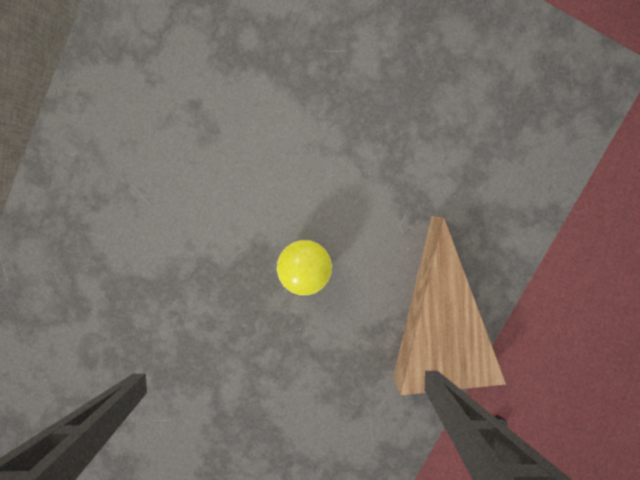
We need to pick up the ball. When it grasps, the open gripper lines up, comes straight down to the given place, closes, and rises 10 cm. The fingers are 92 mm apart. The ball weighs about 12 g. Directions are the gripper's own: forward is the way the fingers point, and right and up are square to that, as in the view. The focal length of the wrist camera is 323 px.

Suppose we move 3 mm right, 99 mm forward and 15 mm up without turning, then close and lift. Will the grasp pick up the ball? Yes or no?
Yes
